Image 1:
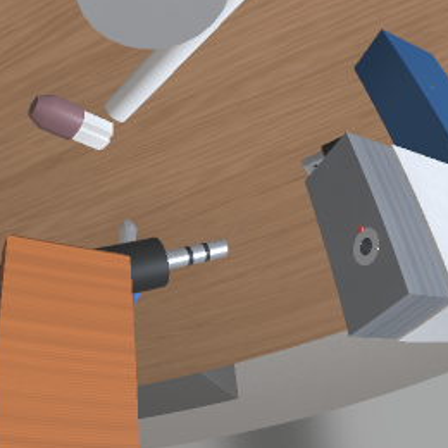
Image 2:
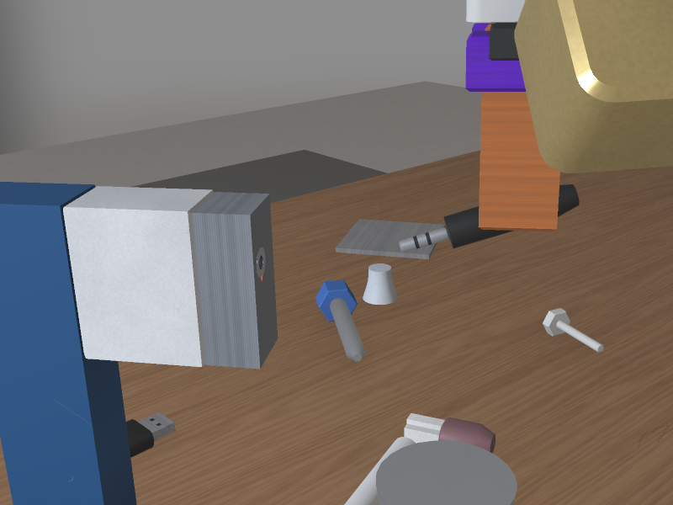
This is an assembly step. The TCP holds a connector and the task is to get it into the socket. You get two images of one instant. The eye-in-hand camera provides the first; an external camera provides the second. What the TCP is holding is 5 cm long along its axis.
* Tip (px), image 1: (225, 247)
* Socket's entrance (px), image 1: (366, 246)
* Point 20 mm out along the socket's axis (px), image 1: (302, 234)
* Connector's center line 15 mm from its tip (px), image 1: (153, 263)
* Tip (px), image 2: (400, 247)
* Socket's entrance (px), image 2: (260, 262)
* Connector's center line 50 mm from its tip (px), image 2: (575, 194)
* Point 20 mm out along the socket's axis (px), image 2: (328, 265)
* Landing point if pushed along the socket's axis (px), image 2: (259, 241)
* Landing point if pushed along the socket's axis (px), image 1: (373, 270)
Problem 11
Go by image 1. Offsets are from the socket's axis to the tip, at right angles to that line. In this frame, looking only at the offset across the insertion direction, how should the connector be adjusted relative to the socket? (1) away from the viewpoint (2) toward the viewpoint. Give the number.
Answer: 1
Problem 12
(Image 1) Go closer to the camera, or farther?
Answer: Farther.
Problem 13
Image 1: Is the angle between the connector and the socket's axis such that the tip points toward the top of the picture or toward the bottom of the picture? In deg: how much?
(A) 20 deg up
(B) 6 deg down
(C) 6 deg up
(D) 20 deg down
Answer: A
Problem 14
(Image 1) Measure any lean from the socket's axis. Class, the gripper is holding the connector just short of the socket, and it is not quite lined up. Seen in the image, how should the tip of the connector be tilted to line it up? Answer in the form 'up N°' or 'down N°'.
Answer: down 20°
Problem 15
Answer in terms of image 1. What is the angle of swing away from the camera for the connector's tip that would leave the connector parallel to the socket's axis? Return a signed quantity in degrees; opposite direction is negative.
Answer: -1
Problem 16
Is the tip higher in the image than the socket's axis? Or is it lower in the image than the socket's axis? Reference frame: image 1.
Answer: Lower
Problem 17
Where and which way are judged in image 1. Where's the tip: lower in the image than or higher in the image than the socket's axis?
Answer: Lower
